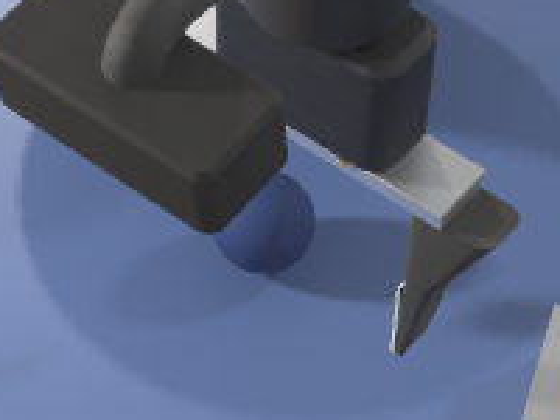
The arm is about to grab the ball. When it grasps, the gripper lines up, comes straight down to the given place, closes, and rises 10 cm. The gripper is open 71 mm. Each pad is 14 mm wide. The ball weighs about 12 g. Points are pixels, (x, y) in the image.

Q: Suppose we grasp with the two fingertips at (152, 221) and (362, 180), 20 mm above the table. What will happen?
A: It's held firmly, and lifts cleanly.
